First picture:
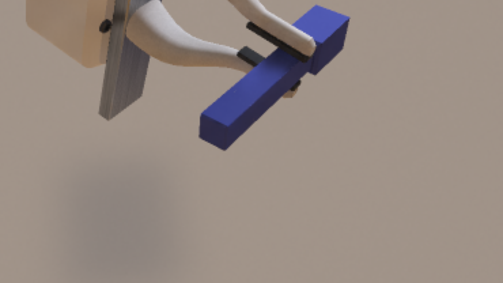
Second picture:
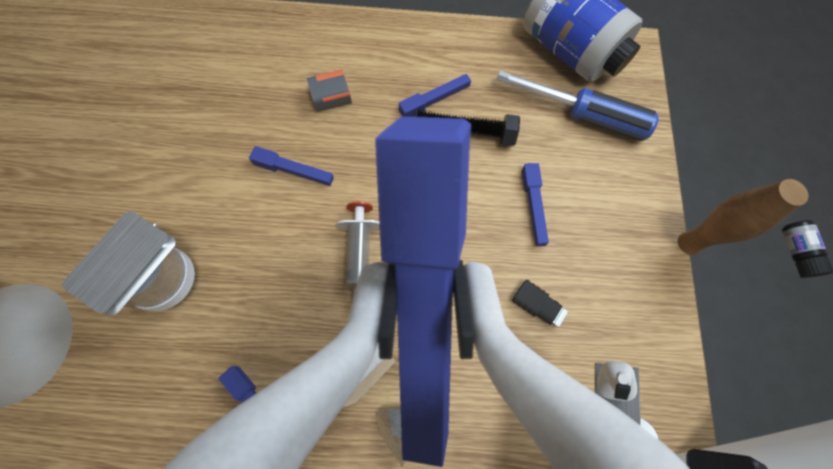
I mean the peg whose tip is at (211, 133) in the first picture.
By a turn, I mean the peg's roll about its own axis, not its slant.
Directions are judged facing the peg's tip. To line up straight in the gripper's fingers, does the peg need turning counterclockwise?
No
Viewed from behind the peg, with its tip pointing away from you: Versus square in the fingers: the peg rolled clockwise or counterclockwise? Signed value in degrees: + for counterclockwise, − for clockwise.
-11
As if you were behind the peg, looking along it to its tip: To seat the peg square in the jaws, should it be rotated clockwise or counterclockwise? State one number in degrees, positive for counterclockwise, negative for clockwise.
+11
